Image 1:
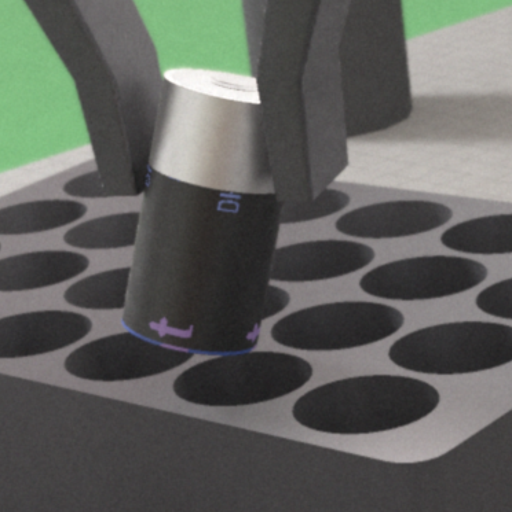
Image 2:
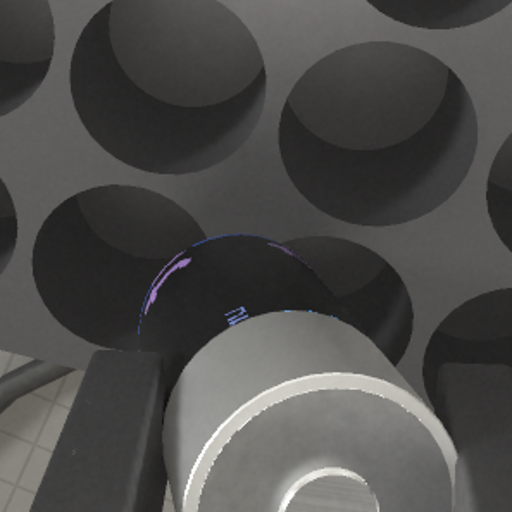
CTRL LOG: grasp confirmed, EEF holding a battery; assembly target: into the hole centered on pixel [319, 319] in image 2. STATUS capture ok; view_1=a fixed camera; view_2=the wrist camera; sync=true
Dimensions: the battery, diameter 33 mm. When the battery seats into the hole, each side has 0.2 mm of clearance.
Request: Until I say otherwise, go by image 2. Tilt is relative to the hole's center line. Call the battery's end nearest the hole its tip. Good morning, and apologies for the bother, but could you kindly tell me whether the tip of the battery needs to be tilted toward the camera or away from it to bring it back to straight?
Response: Toward
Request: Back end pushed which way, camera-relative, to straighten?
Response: Away from the camera.
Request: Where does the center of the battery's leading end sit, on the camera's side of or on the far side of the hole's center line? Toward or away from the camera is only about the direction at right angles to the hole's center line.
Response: camera's side
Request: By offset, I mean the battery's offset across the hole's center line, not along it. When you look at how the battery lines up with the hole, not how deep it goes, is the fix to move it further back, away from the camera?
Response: Yes
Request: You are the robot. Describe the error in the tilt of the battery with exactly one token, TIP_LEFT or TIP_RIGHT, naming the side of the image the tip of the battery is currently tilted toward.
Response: TIP_LEFT
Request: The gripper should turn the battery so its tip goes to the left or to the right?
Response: So the tip goes to the right.
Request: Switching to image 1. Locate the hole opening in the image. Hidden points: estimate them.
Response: [242, 378]
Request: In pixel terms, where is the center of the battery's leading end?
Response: [189, 333]
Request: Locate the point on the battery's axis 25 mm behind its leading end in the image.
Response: [207, 233]
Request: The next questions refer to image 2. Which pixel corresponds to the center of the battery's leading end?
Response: [234, 326]
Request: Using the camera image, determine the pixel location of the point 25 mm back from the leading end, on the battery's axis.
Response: [263, 385]
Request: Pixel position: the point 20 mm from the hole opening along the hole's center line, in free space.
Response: [321, 385]
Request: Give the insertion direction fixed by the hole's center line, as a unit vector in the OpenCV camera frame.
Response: [0.07, -0.31, 0.95]
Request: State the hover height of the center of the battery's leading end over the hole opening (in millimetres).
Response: 9
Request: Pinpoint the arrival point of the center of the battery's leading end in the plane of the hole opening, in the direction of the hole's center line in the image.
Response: [238, 299]
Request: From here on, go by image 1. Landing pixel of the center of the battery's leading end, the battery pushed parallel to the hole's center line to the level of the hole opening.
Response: [194, 368]
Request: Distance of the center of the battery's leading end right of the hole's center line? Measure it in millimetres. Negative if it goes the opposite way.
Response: -11
